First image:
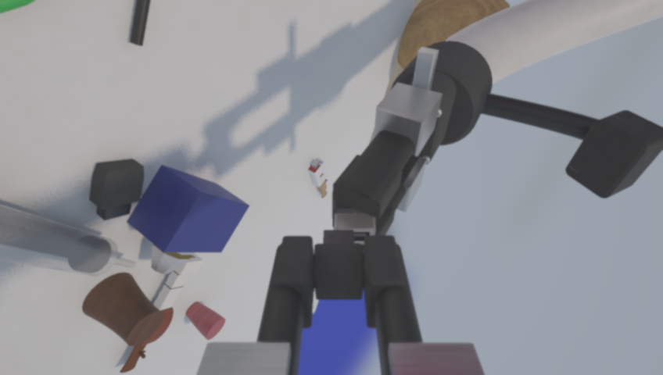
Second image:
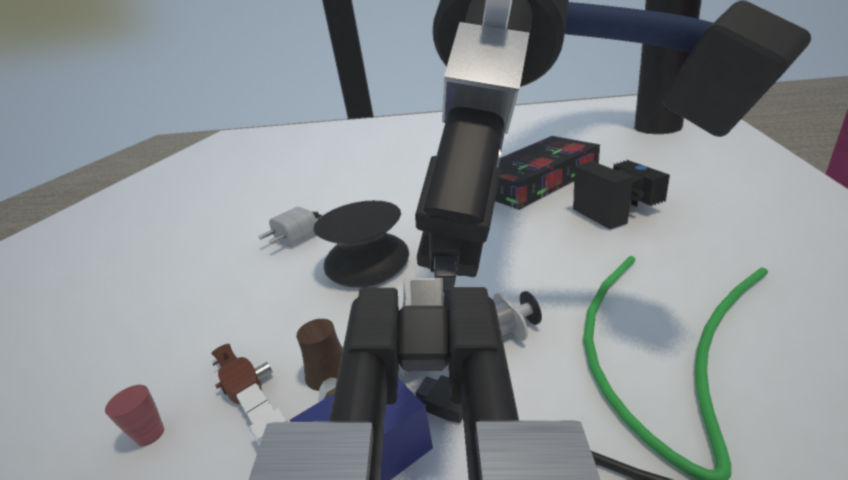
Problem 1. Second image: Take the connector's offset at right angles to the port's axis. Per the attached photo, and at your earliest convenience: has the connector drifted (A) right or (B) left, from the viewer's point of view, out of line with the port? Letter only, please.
A

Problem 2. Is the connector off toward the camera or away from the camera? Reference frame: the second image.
away from the camera
